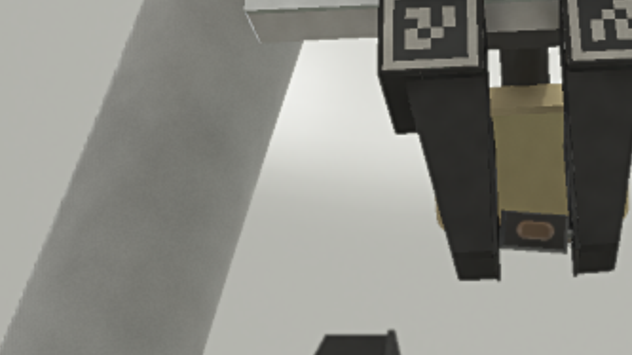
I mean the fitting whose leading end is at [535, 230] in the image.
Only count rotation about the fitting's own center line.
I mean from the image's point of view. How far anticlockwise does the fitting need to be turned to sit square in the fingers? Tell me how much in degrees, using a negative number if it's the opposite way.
7.9

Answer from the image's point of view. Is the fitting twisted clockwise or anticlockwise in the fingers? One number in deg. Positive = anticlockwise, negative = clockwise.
-7.9

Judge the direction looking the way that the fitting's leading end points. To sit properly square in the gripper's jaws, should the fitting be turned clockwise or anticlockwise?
clockwise
